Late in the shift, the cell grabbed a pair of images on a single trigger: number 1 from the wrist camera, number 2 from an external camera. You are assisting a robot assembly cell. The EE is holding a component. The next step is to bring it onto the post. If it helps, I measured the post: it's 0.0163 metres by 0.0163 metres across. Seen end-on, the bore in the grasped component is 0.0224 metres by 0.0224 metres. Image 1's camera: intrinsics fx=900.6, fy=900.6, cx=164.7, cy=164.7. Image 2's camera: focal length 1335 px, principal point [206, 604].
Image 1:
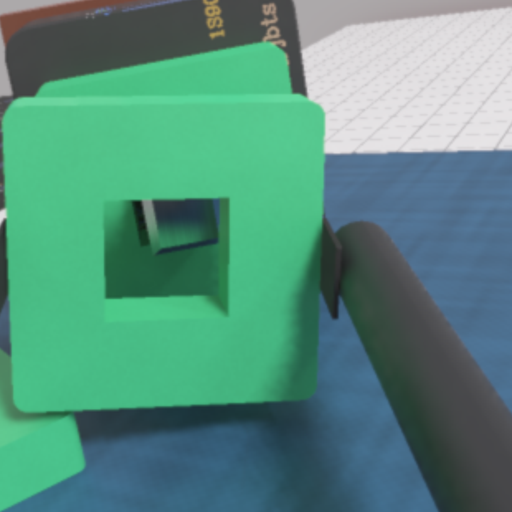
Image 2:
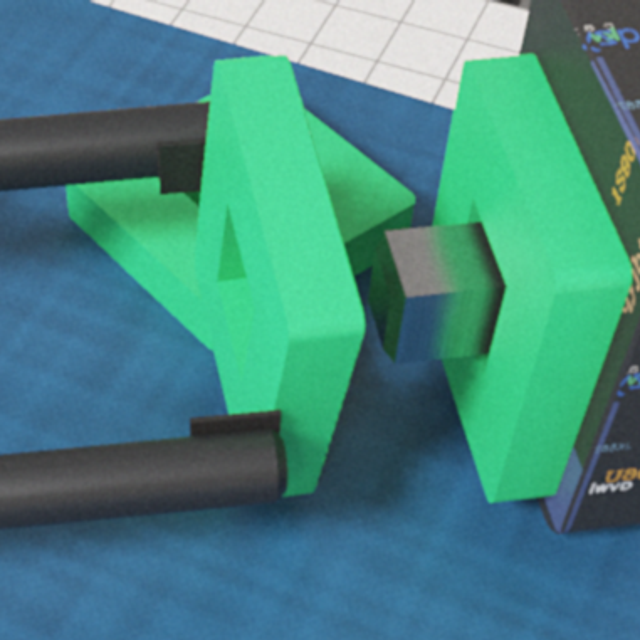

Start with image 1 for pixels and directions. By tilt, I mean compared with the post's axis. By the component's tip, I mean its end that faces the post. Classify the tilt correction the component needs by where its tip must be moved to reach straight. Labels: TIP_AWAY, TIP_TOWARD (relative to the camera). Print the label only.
TIP_TOWARD
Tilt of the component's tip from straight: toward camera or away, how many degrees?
Away, 2°
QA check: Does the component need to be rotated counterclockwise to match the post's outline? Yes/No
Yes
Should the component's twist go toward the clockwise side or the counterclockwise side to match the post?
counterclockwise
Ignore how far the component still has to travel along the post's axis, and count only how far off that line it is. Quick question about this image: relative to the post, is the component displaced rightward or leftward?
It's displaced leftward.
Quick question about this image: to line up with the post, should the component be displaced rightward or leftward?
It should be displaced rightward.
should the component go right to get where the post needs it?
yes
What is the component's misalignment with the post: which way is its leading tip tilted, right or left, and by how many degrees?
Left, 3 degrees
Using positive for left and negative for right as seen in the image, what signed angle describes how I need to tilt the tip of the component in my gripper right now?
-3°
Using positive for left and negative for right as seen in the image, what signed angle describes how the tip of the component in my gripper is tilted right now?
3°
